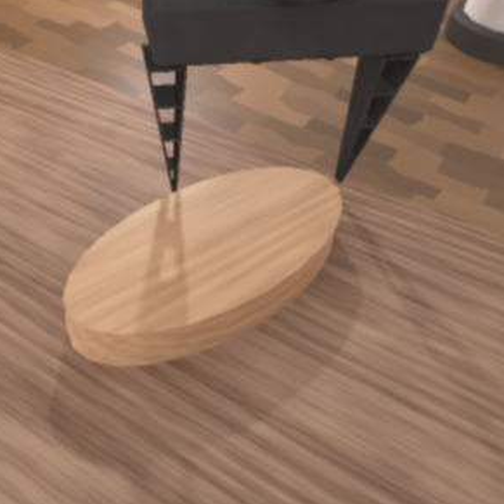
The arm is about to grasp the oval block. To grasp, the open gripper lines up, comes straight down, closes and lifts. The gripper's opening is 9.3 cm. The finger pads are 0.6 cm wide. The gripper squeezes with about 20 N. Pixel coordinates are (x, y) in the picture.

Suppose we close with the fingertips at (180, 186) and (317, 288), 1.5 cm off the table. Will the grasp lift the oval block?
Yes
